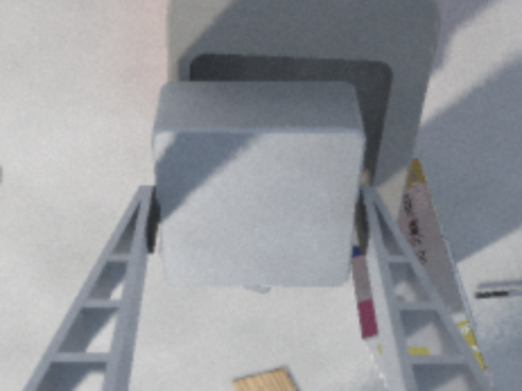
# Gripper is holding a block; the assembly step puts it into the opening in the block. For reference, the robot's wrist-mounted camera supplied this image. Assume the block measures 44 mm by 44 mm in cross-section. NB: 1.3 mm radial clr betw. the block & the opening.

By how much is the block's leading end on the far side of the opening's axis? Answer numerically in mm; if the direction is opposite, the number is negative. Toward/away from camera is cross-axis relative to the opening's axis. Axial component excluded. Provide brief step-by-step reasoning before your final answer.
Leading end at (256, 161), opening at (284, 144)
Gap along the axis ≈ 4.6 mm
Pushed straight in, it lands at (256, 151)
Its miss has a component of 5.5 px away from the camera
Scale that way ≈ 3.44 px/mm
Offset = 5.5 / 3.44 = 1.6 mm
Answer: 1.6
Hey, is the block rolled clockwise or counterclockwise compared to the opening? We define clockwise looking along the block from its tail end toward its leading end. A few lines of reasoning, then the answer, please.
Across its leading end, its midline runs from (169, 161) to (344, 162)
Matched to the opening, that would run from (168, 158) to (344, 165)
So it's rolled about 2° counterclockwise
Answer: Counterclockwise
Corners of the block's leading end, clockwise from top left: (163, 82), (352, 83), (337, 230), (174, 229)
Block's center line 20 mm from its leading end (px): (257, 212)
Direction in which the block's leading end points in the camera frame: [0.01, -0.63, 0.77]
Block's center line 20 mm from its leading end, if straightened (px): (257, 212)
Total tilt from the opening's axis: 0 degrees
